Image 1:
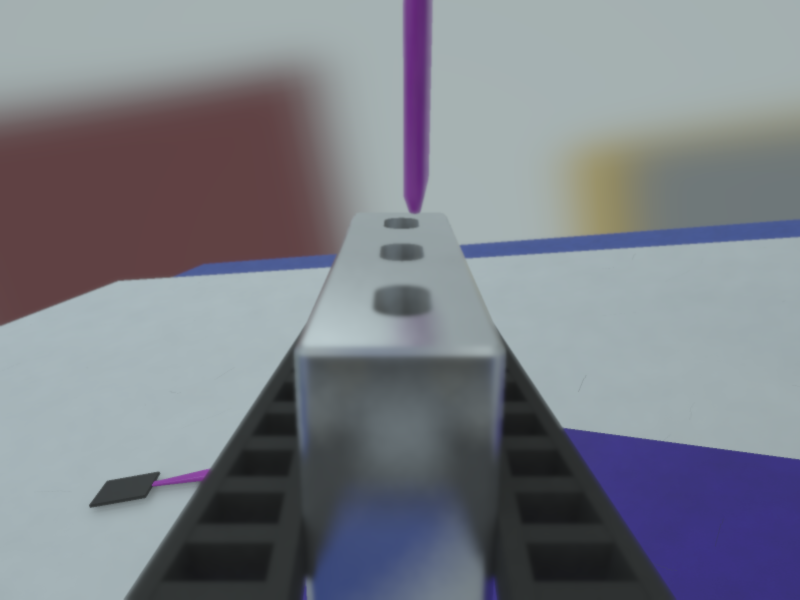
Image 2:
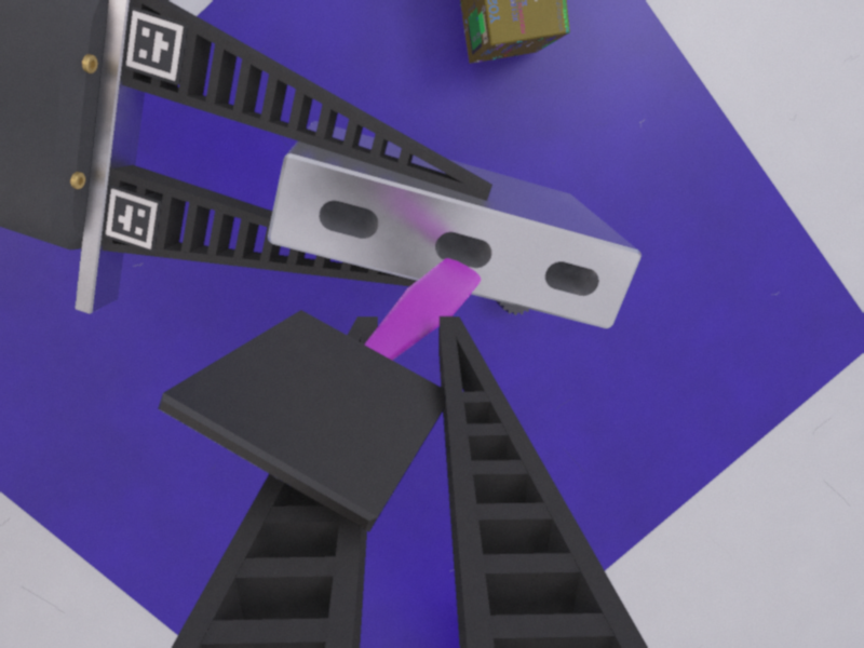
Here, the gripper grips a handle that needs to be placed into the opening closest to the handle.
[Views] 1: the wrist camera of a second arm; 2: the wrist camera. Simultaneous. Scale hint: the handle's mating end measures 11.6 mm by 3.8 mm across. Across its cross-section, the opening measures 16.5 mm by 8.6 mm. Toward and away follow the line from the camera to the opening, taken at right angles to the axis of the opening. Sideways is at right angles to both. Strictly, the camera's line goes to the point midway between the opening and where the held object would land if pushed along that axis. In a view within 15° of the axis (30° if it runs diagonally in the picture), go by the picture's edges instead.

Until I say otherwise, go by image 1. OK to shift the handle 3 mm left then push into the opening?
No. Tilt the handle's tail end 20° away from the camera, pivoting on its leading end. Twist it 8° counterclockwise, as seen from its tail end. Then make that move, and slide it straight in.

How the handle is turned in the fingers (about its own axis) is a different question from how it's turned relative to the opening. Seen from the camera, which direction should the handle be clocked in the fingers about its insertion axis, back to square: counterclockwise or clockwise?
counterclockwise
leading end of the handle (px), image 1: (416, 205)
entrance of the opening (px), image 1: (401, 251)
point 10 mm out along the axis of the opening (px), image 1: (401, 200)
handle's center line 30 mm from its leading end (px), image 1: (417, 42)
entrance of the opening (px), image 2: (463, 250)
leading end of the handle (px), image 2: (464, 269)
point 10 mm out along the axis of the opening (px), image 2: (467, 260)
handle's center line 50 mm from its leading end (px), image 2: (412, 319)
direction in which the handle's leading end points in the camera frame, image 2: [0.26, -0.28, 0.93]
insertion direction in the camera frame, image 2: [-0.07, -0.38, 0.92]
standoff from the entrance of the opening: 9 mm
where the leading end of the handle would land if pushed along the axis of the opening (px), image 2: (460, 259)
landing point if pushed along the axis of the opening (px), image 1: (415, 251)

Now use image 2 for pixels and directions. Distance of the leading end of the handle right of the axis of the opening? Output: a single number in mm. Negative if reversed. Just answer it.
-2

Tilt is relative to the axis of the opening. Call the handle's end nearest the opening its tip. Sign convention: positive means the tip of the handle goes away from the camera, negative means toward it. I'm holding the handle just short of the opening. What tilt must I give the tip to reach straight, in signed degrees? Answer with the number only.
-12
